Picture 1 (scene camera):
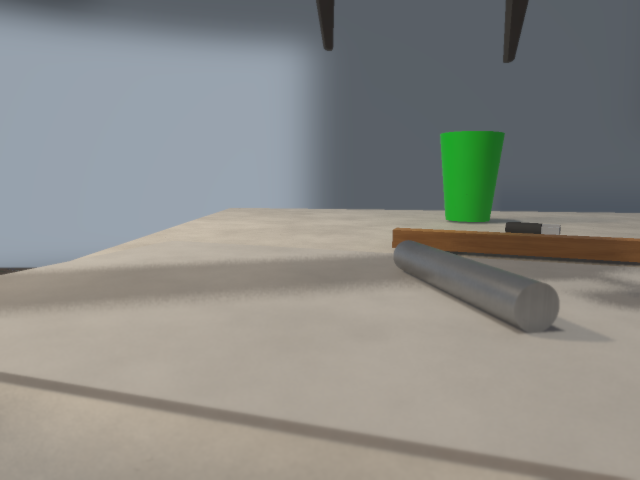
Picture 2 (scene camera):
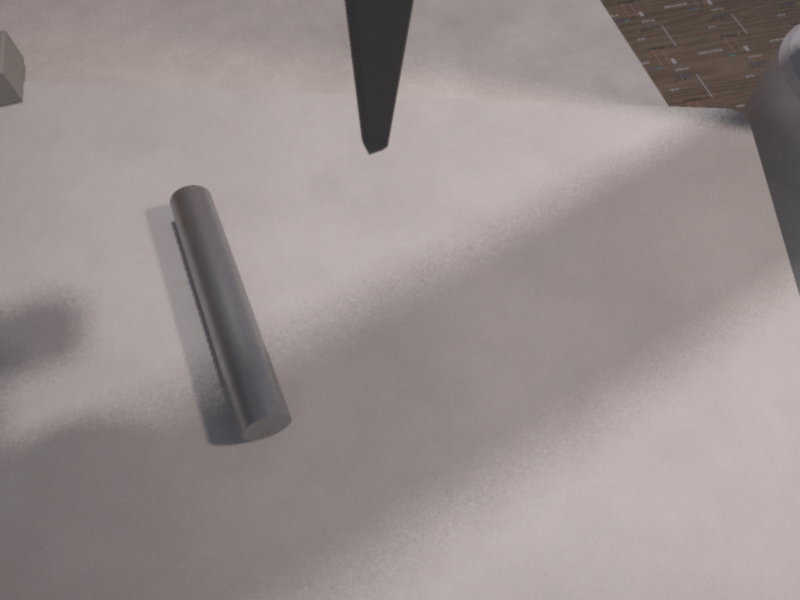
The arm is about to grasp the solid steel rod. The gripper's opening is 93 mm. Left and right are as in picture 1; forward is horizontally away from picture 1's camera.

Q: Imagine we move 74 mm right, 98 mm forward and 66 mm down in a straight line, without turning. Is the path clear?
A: Yes
